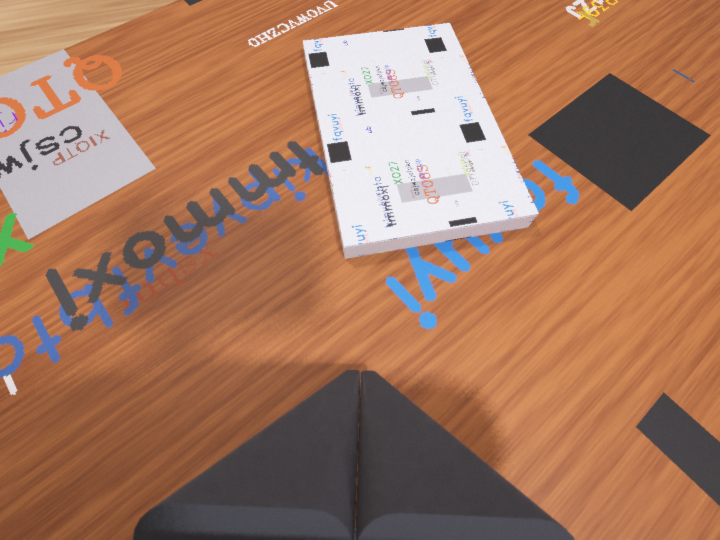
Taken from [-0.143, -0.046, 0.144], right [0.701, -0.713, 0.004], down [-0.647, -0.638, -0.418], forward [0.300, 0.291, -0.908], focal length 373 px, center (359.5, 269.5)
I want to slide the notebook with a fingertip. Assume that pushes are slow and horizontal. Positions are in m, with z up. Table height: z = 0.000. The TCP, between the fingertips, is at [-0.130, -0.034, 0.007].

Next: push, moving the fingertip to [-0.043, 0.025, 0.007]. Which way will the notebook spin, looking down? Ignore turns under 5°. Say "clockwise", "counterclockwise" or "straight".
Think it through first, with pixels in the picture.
The push goes from [360, 385] to [400, 157].
In the picture, it goes mostly up.
The center of mass is at [404, 124].
The push's line passes through the center of mass.
Pushing up, through the center of mass, slides it with almost no turn.
Answer: straight
